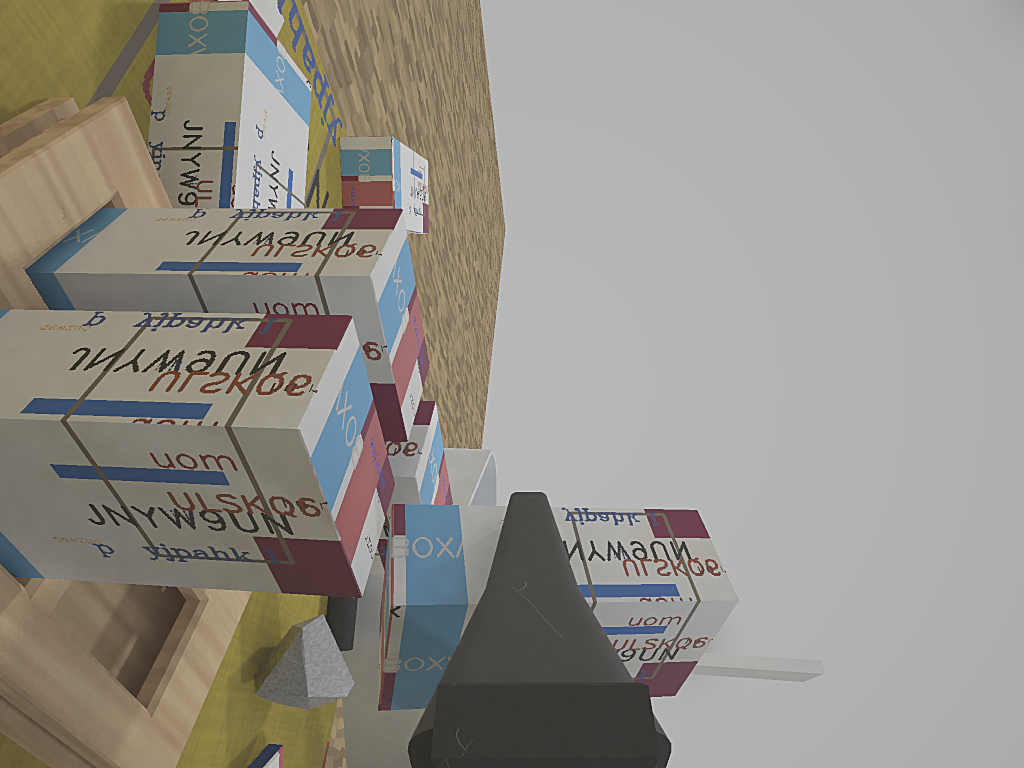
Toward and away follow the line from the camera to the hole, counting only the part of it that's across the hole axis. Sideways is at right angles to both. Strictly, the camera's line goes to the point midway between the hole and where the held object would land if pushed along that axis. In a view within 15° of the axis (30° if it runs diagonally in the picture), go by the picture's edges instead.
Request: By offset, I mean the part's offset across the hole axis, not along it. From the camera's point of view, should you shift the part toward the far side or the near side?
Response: The near side
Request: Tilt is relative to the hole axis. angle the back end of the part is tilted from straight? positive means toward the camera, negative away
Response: -18°
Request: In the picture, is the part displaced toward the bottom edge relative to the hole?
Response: No
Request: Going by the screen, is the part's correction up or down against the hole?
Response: The correction is down on the screen.
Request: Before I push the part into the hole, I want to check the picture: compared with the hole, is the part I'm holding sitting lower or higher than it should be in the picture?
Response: higher
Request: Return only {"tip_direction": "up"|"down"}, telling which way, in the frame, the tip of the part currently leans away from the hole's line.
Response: {"tip_direction": "down"}
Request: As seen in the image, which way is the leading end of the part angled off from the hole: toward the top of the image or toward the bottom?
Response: bottom
